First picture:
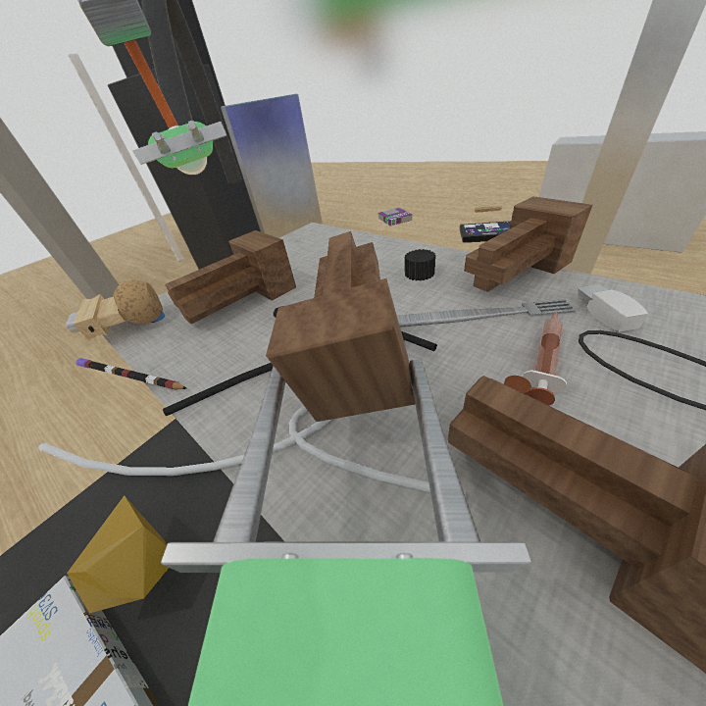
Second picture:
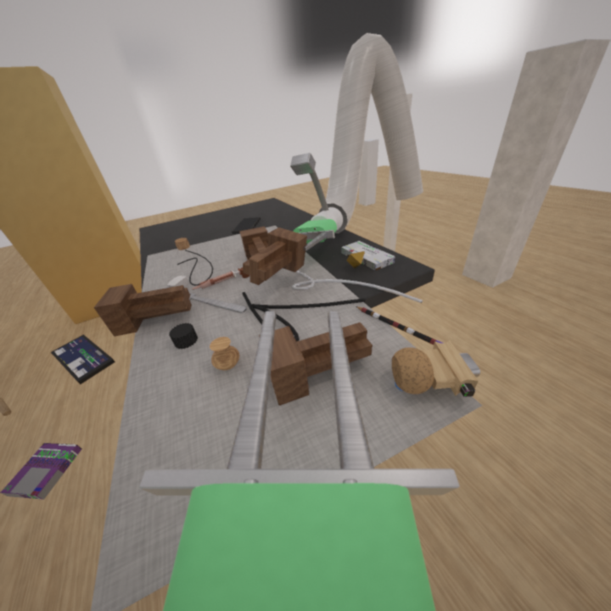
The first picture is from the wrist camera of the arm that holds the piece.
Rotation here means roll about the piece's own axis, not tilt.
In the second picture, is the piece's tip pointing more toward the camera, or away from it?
Toward
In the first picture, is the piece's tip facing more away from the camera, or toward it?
Away
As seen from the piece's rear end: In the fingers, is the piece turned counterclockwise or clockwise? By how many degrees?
Counterclockwise, 18°
